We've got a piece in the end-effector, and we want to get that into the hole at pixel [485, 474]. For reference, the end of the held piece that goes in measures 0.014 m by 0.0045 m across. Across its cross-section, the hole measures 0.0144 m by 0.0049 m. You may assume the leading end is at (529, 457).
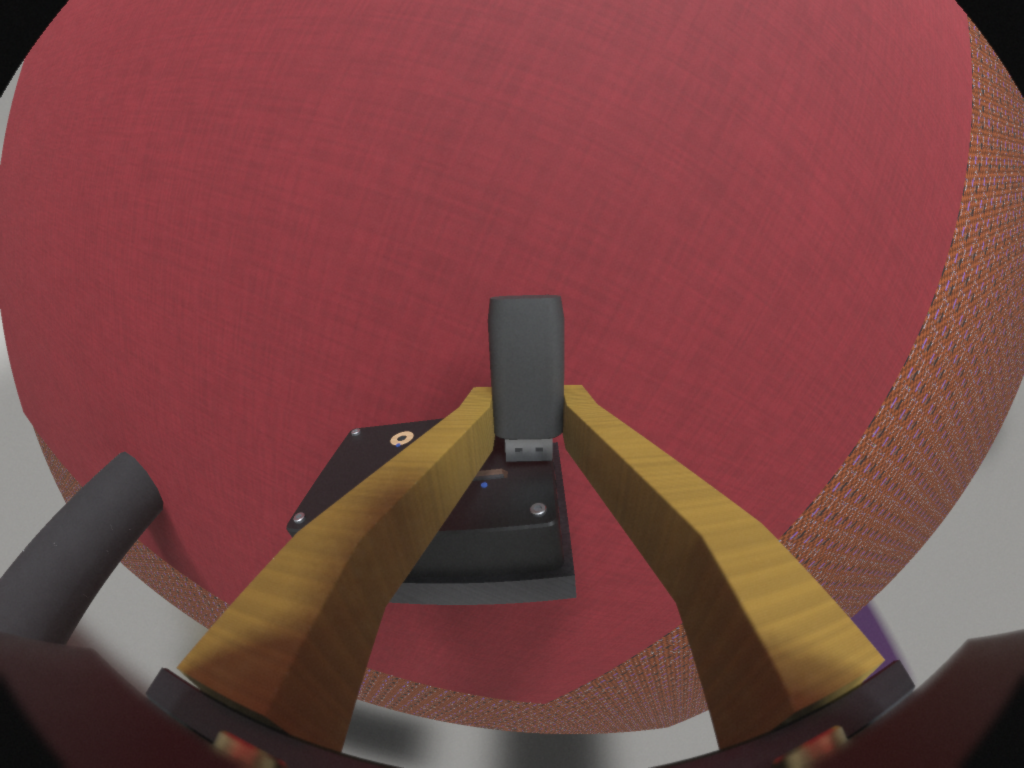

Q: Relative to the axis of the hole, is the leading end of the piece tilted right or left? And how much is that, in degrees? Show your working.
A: Leading end at (529, 457)
30 mm back along its center line: (527, 364)
If it were straight, that would be at (513, 369)
The difference has a component of 14.9 px right
At about 3.63 px/mm, that's 14.9 / 3.63 = 4.1 mm
Its tail end leans asin(4.1 / 30) = 8° that way, so its leading end points left
Answer: 8 deg left
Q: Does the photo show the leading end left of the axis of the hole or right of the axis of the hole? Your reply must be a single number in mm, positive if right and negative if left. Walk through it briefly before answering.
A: Leading end at (529, 457), hole at (485, 474)
Gap along the axis ≈ 5.1 mm
Pushed straight in, it lands at (531, 470)
Its miss has a component of 45.5 px right
Scale that way ≈ 3.13 px/mm
Offset = 45.5 / 3.13 = 14.5 mm
Answer: 14.5
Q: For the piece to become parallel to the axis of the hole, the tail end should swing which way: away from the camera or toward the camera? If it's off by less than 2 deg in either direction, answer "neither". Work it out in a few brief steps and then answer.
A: If it were straight, the piece would be seen about 54° from end-on
It's seen about 59° from end-on
Its tail end leans 59 - 54 = 5° away from the camera, so its leading end points toward the camera
Answer: Toward
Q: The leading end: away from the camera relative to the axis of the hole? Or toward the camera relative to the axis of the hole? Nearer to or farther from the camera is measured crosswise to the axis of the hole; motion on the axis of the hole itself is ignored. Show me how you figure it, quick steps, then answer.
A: Leading end at (529, 457), hole at (485, 474)
Gap along the axis ≈ 5.1 mm
Pushed straight in, it lands at (531, 470)
Its miss has a component of 5.2 px toward the camera
Scale that way ≈ 1.92 px/mm
Offset = 5.2 / 1.92 = 2.7 mm
Answer: Toward
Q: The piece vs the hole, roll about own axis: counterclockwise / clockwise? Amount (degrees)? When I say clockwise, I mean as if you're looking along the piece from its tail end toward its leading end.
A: 0 deg
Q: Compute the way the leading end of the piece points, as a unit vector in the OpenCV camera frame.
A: [0.04, 0.94, 0.33]
